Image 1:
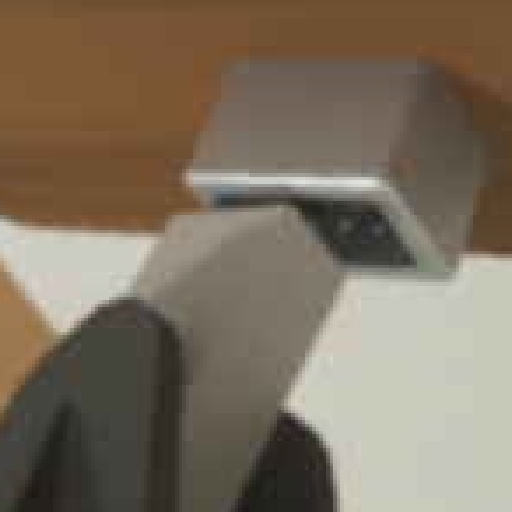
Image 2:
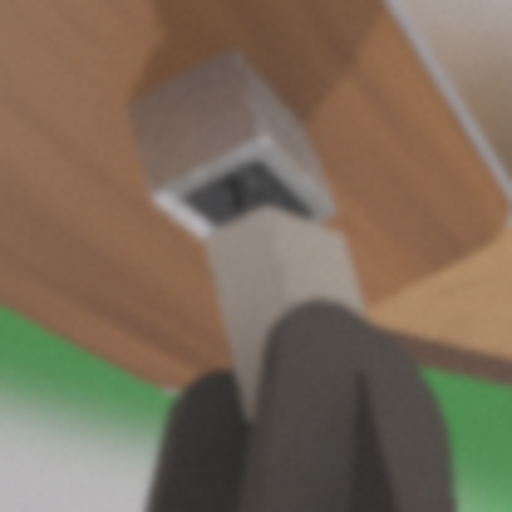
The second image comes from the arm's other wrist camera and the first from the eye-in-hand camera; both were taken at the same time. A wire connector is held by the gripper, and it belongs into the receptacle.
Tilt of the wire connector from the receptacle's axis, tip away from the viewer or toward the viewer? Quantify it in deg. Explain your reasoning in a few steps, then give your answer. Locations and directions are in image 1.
Tip at (258, 243)
10 mm back along its center line: (199, 349)
If it were straight, that would be at (213, 360)
The difference has a component of 2.5 px toward the viewer
At about 5.03 px/mm, that's 2.5 / 5.03 = 0.5 mm
Its tail end leans asin(0.5 / 10) = 3° that way, so its tip points away from the viewer
=> away, 3°
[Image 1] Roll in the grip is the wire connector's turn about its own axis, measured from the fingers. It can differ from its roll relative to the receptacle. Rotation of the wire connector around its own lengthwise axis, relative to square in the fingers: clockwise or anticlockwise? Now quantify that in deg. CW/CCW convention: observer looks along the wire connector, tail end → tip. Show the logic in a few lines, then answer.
Across its tip, its midline runs from (228, 207) to (288, 279)
Square in the fingers, that would run from (223, 208) to (293, 279)
So it's rolled about 8° clockwise
=> clockwise, 8°
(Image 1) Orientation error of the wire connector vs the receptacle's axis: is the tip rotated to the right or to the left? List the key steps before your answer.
Tip at (258, 243)
10 mm back along its center line: (199, 349)
If it were straight, that would be at (213, 360)
The difference has a component of 17.1 px to the left
At about 13.06 px/mm, that's 17.1 / 13.06 = 1.3 mm
Its tail end leans asin(1.3 / 10) = 7° that way, so its tip points to the right
=> right
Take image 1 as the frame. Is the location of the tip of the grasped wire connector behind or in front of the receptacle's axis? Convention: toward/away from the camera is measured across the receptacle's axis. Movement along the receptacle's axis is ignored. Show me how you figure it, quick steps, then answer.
Image 1: tip at (258, 243), receptacle at (314, 231)
Image 2: tip at (275, 234), receptacle at (250, 207)
Let g be the gap along the axis, d the offset away from image 1's camera, and s the offset to the right in image 1
s ≈ -3.9 mm
In image 1 it looks 2.6 mm out along the axis: 0.9 g + 0.44 d + 0.01 s = 2.6
In image 2 it looks 1.5 mm across the axis (right is positive): 0.92 d + 0.4 s = 1.5
Solving: g = 1.3 mm, d = 3.3 mm
=> behind
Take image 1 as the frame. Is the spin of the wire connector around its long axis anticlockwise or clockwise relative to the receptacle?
anticlockwise
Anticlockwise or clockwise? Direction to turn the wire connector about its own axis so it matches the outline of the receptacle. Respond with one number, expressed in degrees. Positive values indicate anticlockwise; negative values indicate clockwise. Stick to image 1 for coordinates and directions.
-13
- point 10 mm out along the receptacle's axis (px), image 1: (273, 349)
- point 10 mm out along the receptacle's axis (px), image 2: (281, 288)
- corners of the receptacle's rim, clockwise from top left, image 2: (177, 198), (258, 156), (317, 215), (244, 252)
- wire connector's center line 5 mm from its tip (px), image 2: (286, 277)
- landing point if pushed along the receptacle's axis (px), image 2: (271, 224)
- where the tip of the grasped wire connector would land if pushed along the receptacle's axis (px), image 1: (264, 229)
